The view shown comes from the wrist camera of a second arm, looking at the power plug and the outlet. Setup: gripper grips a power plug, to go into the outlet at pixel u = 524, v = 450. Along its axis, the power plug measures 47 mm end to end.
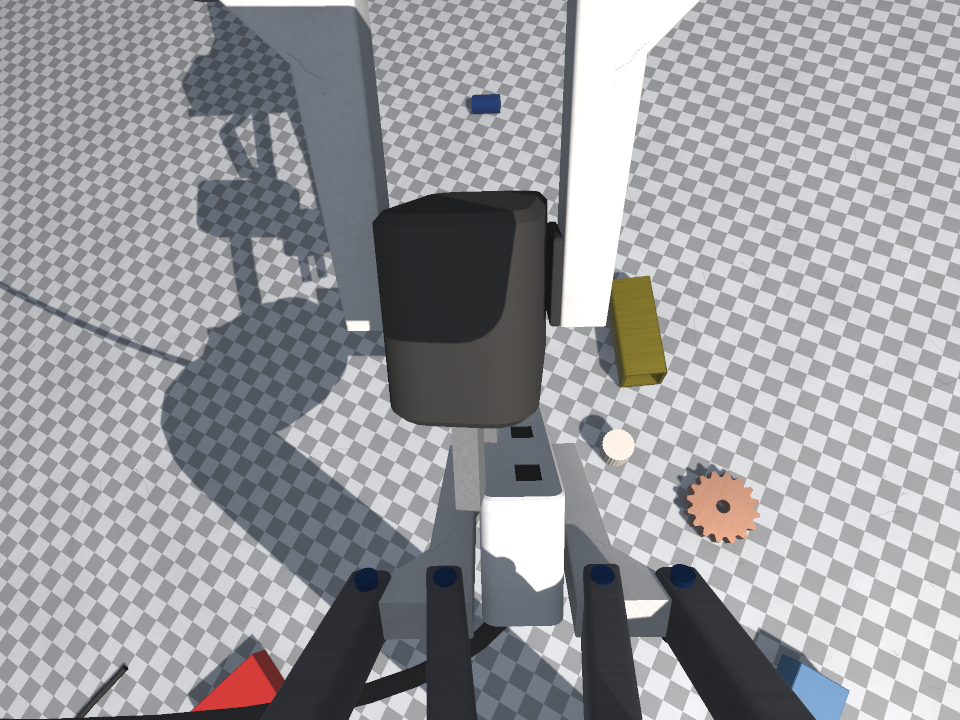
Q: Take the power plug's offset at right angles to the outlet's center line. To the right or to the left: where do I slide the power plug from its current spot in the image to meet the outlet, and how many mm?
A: To the right, 9 mm

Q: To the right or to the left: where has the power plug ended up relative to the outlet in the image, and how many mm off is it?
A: To the left, 9 mm

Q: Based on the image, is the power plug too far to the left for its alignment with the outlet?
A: Yes

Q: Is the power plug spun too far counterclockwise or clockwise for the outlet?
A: Clockwise

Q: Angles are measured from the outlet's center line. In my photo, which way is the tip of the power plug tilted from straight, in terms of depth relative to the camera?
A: Away from the camera

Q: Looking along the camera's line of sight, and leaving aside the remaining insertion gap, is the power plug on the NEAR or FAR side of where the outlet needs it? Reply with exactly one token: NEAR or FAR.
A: NEAR

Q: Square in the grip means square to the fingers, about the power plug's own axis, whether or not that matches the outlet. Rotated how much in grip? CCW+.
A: -8°

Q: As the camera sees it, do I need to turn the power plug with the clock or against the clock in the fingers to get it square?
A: against
